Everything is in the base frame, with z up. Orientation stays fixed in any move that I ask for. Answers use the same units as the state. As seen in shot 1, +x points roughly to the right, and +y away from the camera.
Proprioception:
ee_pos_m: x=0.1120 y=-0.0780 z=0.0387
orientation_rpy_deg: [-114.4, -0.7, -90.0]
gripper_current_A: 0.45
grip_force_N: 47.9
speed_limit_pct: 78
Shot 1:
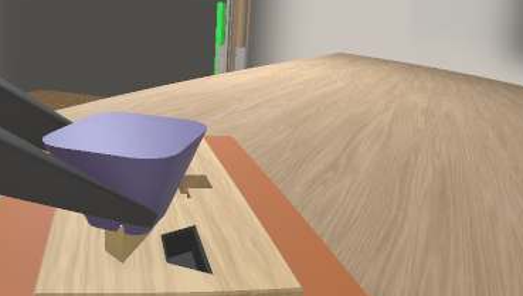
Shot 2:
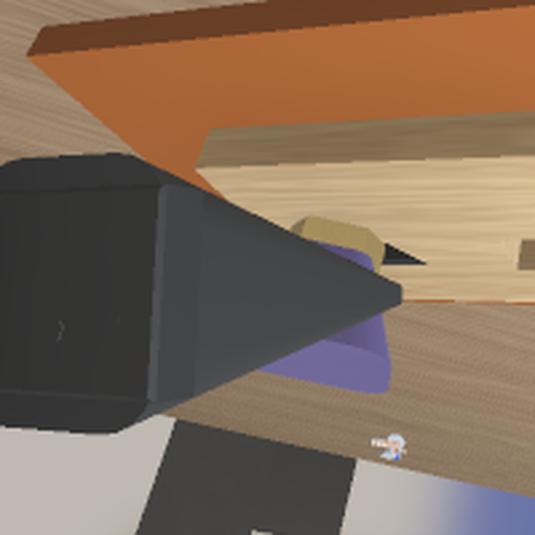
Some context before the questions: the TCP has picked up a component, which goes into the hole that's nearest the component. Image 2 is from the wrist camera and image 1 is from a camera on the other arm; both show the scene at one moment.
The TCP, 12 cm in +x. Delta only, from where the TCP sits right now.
x=0.1200 y=0.0000 z=0.0000

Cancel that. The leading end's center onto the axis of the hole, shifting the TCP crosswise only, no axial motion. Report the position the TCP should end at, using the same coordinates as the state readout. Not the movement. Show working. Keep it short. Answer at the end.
Now at x=0.1120 y=-0.0780 z=0.0387
Move by x=0.0171 y=-0.0007 z=0.0000
x: 0.1120 + 0.0171 = 0.1291
y: -0.0780 - 0.0007 = -0.0787
z: 0.0387 + 0.0000 = 0.0387
=> x=0.1291 y=-0.0787 z=0.0387
